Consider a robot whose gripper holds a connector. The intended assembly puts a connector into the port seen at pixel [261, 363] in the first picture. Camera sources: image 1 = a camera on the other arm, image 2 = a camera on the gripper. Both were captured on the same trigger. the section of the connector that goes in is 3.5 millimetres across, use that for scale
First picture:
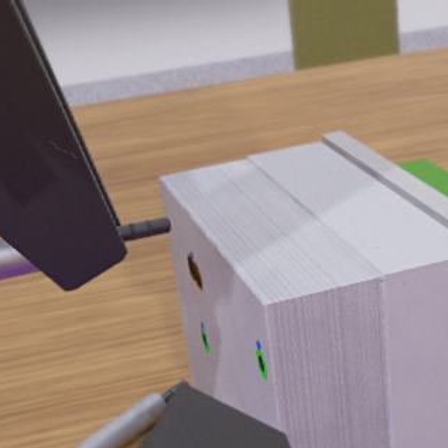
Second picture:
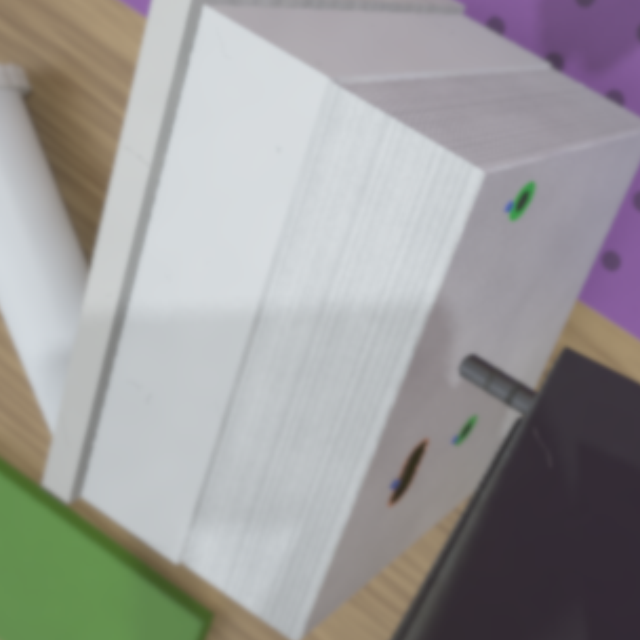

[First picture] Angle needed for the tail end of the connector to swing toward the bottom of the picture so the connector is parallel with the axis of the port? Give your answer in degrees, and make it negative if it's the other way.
0.3

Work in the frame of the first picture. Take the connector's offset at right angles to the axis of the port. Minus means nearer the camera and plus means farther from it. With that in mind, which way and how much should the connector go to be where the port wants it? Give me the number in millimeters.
+3.8 mm

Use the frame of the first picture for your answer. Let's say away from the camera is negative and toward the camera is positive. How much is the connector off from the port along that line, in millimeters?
+3.8 mm

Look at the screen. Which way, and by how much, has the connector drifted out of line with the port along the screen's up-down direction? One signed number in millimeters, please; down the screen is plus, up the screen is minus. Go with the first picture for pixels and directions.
-33.9 mm

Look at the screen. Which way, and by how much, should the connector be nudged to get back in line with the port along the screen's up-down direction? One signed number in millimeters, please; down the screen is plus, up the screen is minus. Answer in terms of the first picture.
+33.9 mm
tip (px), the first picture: (169,224)
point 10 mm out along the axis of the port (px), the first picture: (218,375)
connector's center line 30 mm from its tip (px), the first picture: (27,253)
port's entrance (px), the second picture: (522,201)
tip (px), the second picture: (464,362)
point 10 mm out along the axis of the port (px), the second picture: (574,232)
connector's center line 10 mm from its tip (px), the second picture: (527,401)
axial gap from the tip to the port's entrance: 13.3 mm
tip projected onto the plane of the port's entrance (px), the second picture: (382,311)
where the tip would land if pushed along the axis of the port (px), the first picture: (229,211)
